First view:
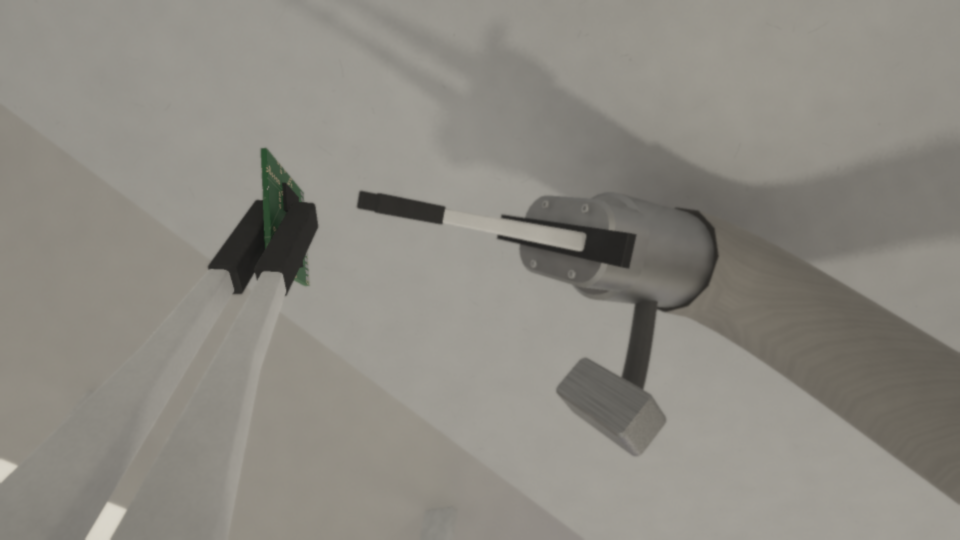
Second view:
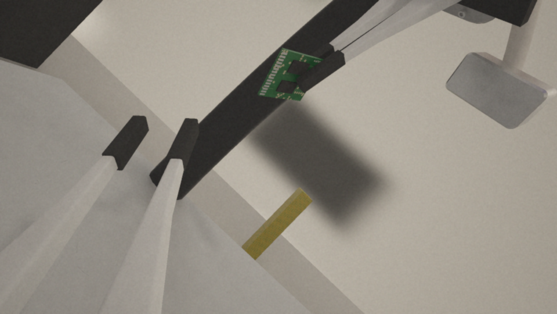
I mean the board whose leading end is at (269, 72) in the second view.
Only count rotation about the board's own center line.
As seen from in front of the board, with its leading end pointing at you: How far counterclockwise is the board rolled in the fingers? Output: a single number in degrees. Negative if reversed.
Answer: -9
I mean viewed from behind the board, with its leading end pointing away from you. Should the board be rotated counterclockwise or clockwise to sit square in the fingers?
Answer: clockwise
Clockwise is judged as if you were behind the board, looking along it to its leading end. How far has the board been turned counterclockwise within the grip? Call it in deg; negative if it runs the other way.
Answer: 9
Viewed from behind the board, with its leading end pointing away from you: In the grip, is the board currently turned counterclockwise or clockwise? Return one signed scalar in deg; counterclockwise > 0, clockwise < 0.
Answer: 9
